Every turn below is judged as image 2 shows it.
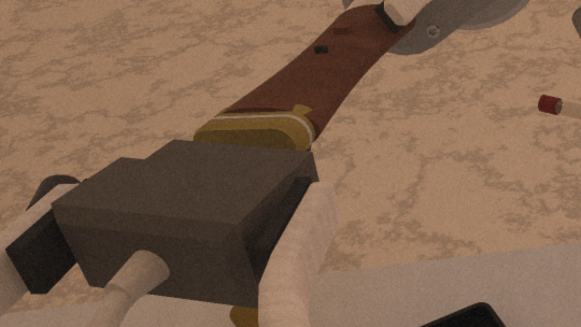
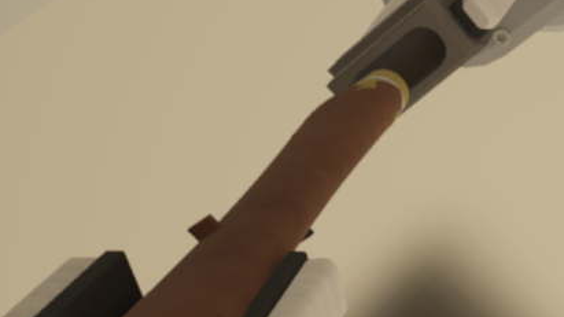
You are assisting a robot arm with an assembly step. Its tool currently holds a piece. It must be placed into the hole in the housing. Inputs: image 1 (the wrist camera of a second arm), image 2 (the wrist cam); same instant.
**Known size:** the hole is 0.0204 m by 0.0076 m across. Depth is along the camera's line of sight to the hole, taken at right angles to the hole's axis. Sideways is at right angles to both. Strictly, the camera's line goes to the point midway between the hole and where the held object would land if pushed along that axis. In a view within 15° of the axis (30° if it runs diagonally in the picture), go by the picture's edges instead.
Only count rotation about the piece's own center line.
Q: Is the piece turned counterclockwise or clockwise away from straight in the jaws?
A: counterclockwise
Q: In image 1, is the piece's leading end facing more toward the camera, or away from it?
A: toward
